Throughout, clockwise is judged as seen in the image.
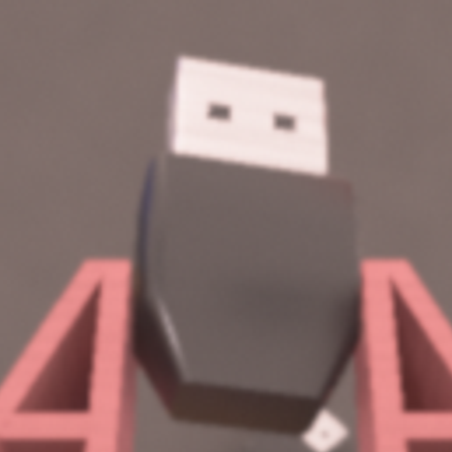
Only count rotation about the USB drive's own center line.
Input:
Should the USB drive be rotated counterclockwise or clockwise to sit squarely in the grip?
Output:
Counterclockwise
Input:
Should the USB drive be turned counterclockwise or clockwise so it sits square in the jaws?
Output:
Counterclockwise
